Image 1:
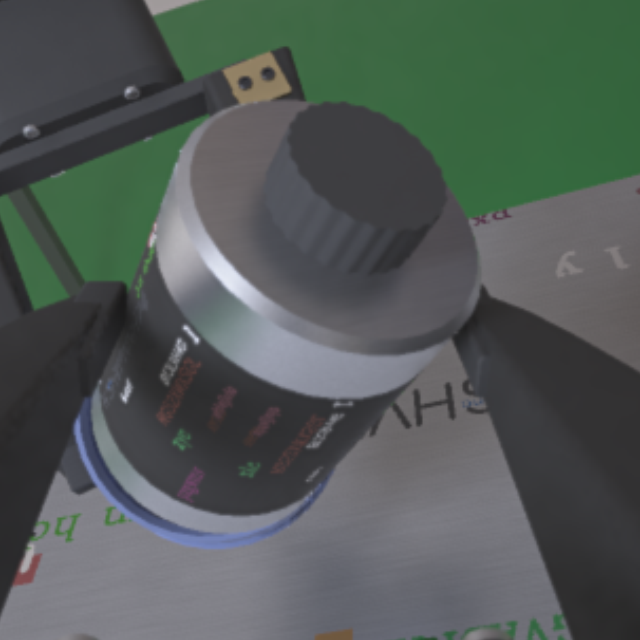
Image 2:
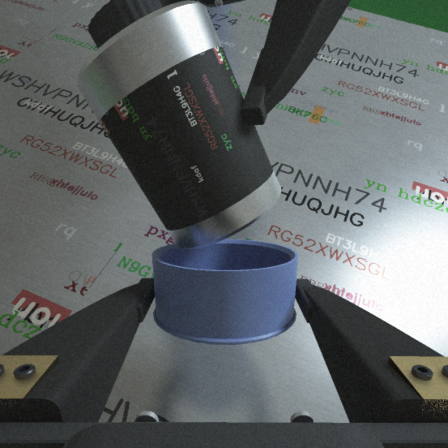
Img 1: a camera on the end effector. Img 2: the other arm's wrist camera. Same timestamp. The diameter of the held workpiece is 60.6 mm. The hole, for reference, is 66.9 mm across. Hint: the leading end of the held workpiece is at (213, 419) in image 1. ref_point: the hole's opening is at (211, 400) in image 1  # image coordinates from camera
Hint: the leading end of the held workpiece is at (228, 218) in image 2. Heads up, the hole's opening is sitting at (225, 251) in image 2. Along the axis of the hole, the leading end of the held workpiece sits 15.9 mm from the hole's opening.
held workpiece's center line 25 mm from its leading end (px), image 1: (245, 367)
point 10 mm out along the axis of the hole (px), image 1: (208, 393)
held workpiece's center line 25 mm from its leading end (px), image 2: (204, 173)
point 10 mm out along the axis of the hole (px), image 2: (225, 232)
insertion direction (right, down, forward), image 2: [-0.01, 0.94, 0.33]
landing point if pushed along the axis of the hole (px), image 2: (228, 248)
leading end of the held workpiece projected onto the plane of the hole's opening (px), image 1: (218, 429)
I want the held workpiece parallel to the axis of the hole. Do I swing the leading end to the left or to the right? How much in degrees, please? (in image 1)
20.2 degrees right
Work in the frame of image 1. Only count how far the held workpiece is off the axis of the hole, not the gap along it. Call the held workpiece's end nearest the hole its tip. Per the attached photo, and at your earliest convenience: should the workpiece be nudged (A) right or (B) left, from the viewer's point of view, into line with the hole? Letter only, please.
B
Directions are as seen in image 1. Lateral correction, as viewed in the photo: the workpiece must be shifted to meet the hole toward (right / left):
Left
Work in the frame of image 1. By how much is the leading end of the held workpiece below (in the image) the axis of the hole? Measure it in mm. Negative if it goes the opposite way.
7.7
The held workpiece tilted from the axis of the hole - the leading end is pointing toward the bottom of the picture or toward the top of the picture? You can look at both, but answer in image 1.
down
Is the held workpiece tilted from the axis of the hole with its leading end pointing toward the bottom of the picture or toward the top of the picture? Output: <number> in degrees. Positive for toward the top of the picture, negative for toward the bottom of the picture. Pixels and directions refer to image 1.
-20.1
